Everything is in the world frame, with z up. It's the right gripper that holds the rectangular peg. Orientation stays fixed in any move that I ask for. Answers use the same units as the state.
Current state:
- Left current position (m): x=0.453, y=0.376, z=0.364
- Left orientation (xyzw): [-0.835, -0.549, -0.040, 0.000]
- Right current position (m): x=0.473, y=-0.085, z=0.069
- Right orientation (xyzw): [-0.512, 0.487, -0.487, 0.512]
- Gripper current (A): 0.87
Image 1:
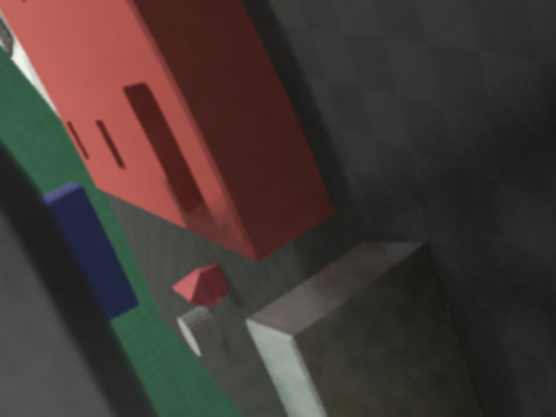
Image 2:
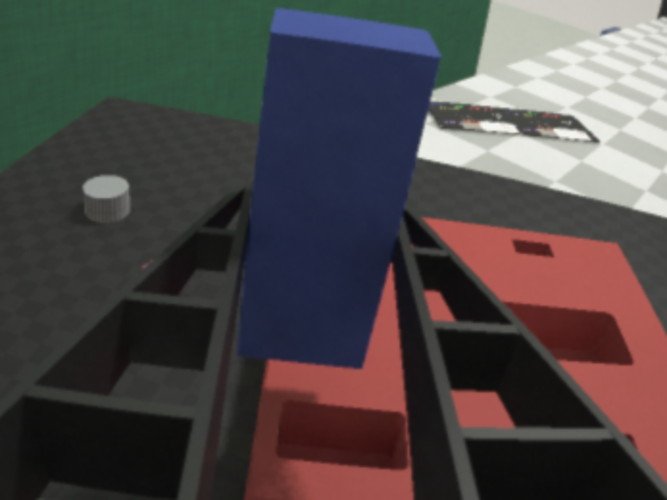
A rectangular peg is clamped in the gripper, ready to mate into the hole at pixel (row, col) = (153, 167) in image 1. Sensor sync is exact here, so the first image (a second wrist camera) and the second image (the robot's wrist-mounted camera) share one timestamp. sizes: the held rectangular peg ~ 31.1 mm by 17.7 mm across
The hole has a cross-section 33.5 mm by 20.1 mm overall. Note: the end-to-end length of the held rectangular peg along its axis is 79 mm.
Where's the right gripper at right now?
x=0.473, y=-0.085, z=0.069
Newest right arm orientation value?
[-0.512, 0.487, -0.487, 0.512]
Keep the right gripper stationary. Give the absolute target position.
x=0.473, y=-0.085, z=0.069
